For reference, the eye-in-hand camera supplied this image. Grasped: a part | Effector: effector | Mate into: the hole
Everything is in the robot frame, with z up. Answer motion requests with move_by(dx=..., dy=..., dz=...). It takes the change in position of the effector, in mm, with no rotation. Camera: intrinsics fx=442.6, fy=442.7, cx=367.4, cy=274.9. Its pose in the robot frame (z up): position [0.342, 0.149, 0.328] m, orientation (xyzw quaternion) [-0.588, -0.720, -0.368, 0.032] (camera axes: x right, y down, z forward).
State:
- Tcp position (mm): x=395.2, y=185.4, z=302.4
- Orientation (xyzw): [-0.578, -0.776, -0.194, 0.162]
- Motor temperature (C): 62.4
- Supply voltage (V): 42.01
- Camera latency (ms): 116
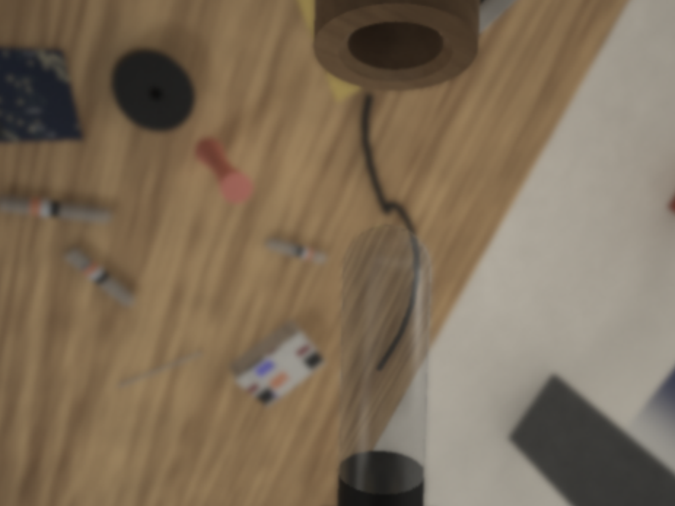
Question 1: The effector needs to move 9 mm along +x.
move_by(dx=9.0, dy=0.0, dz=0.0)

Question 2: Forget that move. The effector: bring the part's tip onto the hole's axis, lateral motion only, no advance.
move_by(dx=0.0, dy=0.3, dz=0.0)
